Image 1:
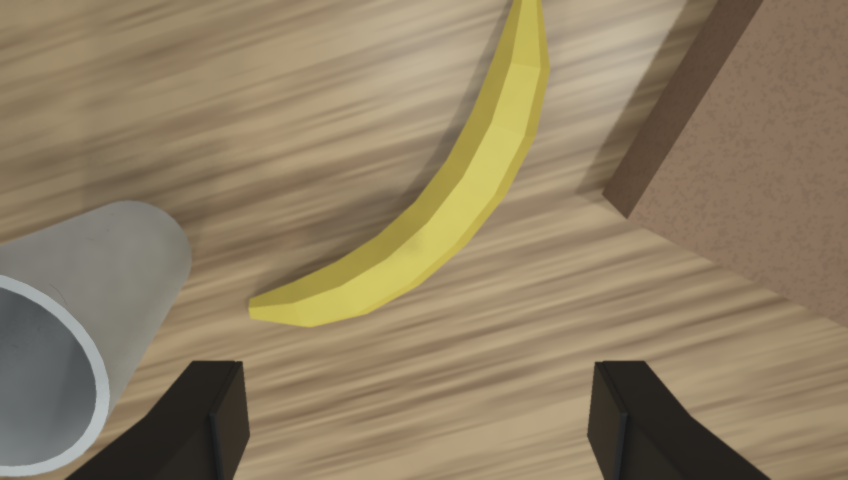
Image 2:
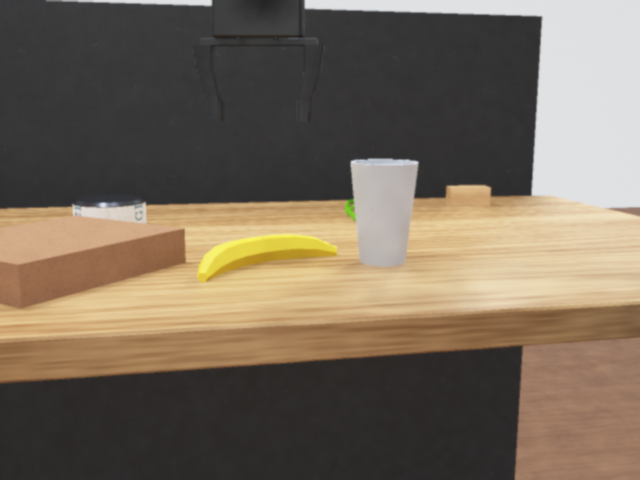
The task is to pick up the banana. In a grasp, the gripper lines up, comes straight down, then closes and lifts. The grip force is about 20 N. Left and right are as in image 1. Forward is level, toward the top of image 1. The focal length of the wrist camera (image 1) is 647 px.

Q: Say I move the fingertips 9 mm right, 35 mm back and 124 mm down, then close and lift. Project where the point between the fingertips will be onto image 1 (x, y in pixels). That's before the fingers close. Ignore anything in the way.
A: (441, 299)

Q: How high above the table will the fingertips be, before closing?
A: 10 mm

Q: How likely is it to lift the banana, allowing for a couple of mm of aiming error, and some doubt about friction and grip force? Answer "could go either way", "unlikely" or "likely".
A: unlikely

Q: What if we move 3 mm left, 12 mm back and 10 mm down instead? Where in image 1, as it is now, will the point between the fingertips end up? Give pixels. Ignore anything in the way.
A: (404, 421)

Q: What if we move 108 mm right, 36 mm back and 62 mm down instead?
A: (763, 385)
